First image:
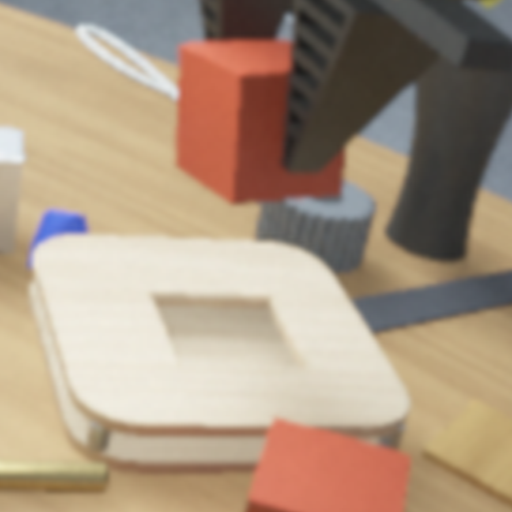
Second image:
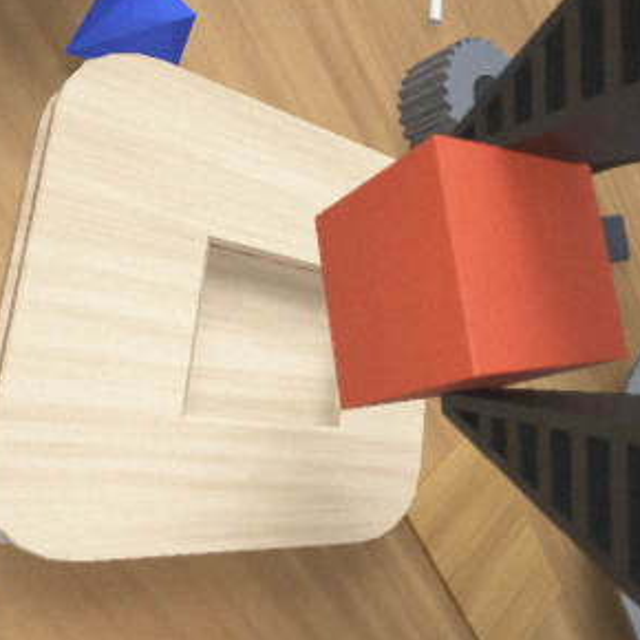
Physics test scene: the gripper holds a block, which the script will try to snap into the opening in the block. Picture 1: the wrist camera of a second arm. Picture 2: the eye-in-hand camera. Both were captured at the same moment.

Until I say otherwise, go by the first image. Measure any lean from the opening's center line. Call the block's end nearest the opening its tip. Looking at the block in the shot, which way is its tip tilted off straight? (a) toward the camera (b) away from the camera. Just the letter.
a
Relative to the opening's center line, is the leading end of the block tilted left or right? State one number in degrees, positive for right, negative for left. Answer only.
+7
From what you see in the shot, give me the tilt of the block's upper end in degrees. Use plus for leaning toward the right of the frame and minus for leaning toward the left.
-7°
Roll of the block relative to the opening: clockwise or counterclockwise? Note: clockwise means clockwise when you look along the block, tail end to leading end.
Counterclockwise
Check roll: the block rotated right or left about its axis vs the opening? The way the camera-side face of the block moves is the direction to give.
Right
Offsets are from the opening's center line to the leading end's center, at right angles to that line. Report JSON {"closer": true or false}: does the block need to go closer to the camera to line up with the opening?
{"closer": true}
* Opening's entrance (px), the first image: (229, 328)
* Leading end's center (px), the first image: (257, 180)
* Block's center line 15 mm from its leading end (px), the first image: (261, 117)
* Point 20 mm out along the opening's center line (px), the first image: (245, 256)
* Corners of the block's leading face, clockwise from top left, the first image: (174, 166), (279, 157), (342, 195), (231, 206)
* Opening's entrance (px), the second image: (281, 340)
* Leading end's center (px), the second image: (408, 309)
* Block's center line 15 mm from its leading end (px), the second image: (469, 284)
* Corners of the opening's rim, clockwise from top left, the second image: (212, 241), (356, 279), (342, 427), (187, 416)
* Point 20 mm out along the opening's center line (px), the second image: (339, 331)
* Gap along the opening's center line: 38.7 mm
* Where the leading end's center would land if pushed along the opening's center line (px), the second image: (282, 329)
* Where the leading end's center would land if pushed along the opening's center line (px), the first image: (226, 324)
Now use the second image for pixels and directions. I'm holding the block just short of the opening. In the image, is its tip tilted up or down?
Down
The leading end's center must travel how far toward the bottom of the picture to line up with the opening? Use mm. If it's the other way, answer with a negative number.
+1.9
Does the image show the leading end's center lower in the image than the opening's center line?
No
